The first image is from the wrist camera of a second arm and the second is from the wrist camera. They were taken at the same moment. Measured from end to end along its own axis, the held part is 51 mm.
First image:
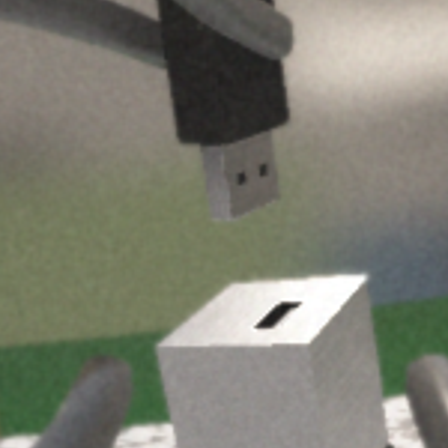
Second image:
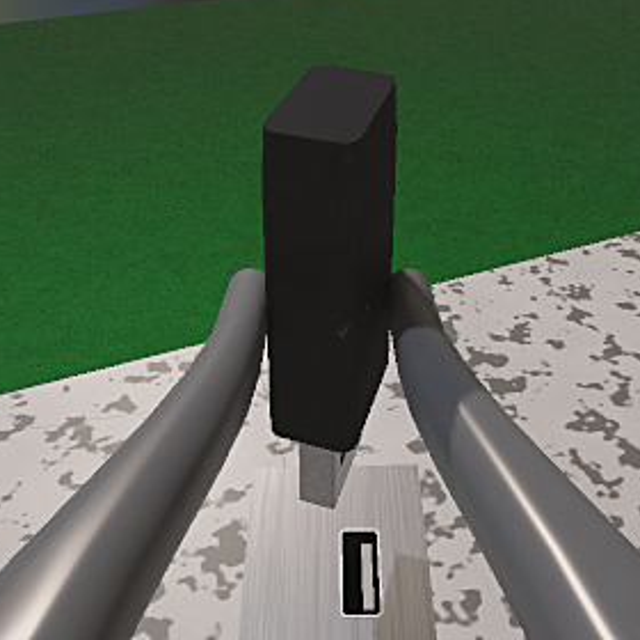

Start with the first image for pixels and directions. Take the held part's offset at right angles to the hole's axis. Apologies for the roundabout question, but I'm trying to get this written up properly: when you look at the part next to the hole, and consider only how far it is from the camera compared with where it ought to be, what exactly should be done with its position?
Move it closer to the camera

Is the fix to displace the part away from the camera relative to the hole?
No

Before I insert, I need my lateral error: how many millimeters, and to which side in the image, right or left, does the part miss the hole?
2.3 mm, left

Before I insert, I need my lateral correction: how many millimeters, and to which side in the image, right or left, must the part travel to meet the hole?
2.3 mm, right

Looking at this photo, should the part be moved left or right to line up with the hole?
It should be moved right.

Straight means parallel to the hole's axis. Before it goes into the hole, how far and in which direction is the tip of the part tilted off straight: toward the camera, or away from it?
2° away from the camera

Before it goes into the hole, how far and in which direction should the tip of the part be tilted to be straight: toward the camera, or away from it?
2° toward the camera

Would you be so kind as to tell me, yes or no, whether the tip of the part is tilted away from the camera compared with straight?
Yes
